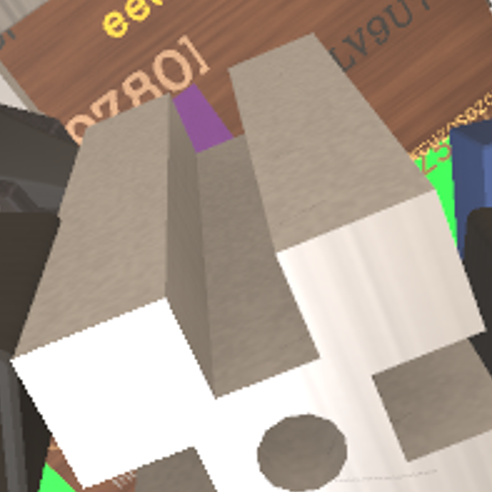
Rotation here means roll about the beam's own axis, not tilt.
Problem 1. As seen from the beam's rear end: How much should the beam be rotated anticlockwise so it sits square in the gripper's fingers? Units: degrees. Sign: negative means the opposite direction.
-23

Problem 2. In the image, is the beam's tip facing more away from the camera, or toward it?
away
